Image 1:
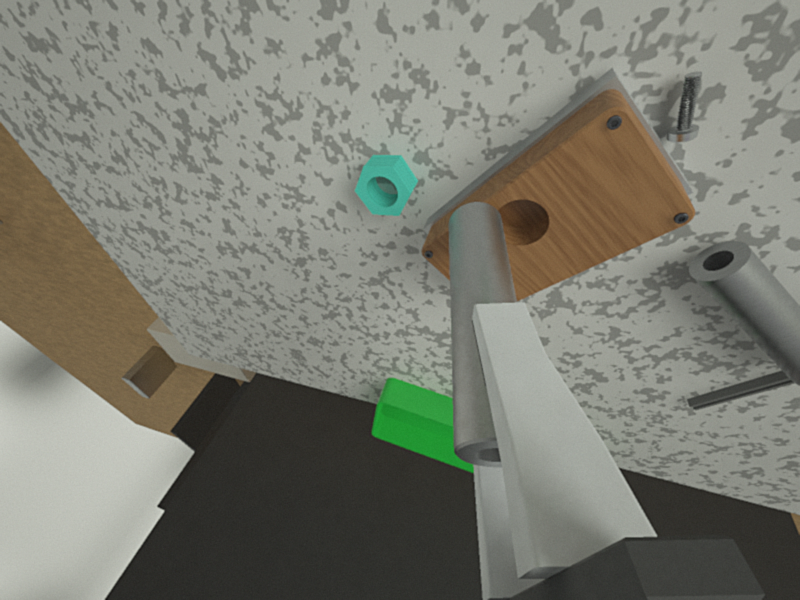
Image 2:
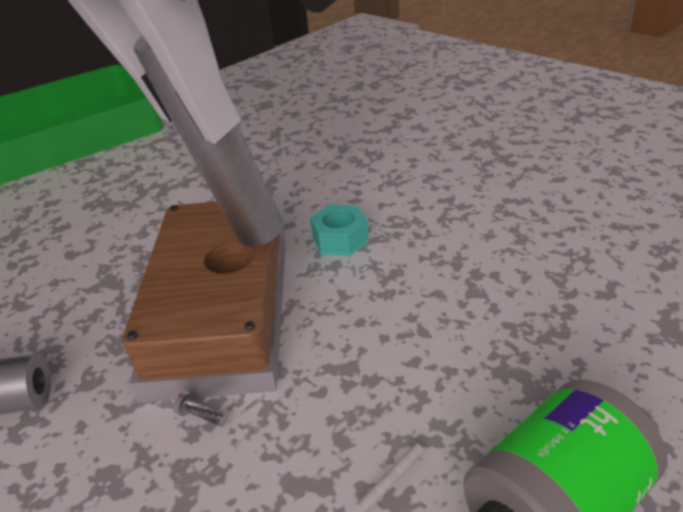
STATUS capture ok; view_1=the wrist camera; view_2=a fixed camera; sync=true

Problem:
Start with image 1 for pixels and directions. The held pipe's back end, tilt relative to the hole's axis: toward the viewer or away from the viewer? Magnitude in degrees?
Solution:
4 degrees away
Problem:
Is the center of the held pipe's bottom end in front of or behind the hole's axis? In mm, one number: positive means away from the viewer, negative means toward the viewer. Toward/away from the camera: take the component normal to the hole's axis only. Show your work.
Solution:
Image 1: tip at (474, 224), hole at (520, 223)
Image 2: tip at (260, 229), hole at (229, 257)
Let g be the gap along the axis, d the offset away from image 1's camera, and s the offset to the right in image 1
s ≈ -22.4 mm
In image 1 it looks 1.4 mm out along the axis: 0.53 g + 0.84 d + 0.09 s = 1.4
In image 2 it looks 11.1 mm out along the axis: 0.81 g + 0.52 d - 0.28 s = 11.1
Solving: g = 5.6 mm, d = 0.5 mm
Final answer: +0.5
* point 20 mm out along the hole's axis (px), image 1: (517, 246)
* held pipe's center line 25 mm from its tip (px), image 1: (478, 257)
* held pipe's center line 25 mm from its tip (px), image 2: (242, 194)
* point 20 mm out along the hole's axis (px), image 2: (221, 226)
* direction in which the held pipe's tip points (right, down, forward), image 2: [0.28, 0.69, 0.67]
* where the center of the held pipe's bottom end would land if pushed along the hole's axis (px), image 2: (261, 237)
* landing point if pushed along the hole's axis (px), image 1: (476, 218)
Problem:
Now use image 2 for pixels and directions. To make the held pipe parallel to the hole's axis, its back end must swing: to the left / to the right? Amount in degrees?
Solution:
13 degrees right
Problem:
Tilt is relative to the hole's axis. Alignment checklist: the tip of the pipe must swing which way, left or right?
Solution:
left
